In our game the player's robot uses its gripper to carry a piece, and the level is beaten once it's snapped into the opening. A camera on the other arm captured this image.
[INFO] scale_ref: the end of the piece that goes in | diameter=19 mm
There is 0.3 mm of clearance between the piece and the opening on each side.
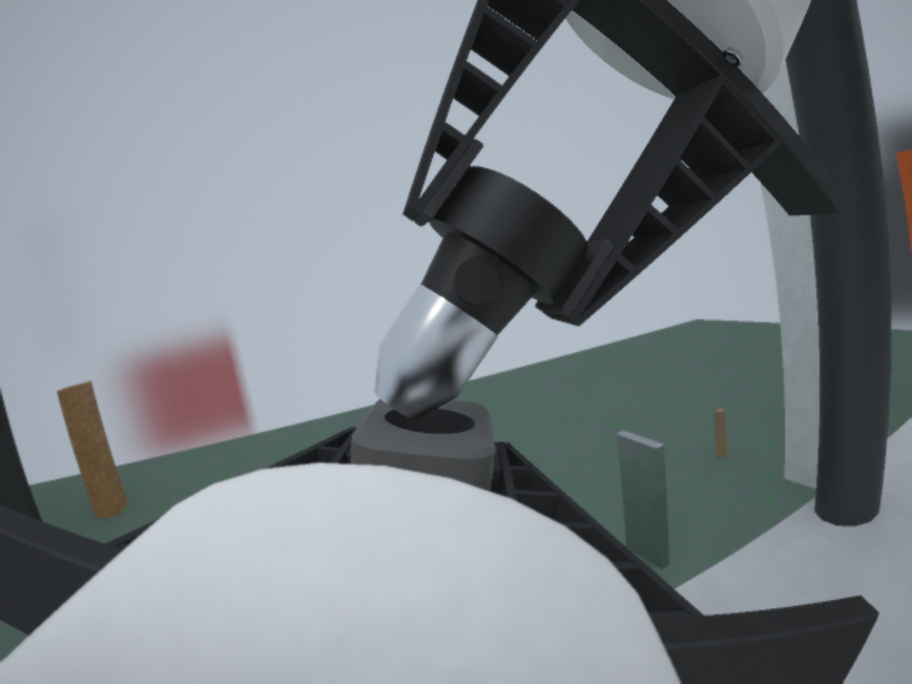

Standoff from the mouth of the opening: 4.0 mm
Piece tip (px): [396, 404]

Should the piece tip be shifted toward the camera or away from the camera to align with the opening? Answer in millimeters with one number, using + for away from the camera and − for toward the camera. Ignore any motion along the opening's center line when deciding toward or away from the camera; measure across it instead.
+4.8
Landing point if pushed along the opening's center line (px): [394, 423]

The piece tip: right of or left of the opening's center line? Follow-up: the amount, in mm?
Left, 7.3 mm

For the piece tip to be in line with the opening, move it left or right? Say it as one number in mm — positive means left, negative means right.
-7.3
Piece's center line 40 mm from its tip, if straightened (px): [412, 205]

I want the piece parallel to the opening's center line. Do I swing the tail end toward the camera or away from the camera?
Toward

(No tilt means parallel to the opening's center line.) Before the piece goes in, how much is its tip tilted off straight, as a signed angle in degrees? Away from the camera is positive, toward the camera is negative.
-4°
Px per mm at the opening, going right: 4.7
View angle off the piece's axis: 79 degrees
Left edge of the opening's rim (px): [384, 415]
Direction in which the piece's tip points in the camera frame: [-0.56, 0.83, 0.04]

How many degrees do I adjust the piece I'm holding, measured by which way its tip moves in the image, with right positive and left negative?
29°

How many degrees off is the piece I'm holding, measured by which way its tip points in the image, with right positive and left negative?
-29°
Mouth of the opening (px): [429, 419]
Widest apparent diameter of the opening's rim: 91 px
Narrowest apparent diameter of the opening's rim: 26 px
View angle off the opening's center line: 74 degrees
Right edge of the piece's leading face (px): [417, 418]
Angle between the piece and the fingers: 0 degrees
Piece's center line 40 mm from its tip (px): [505, 240]
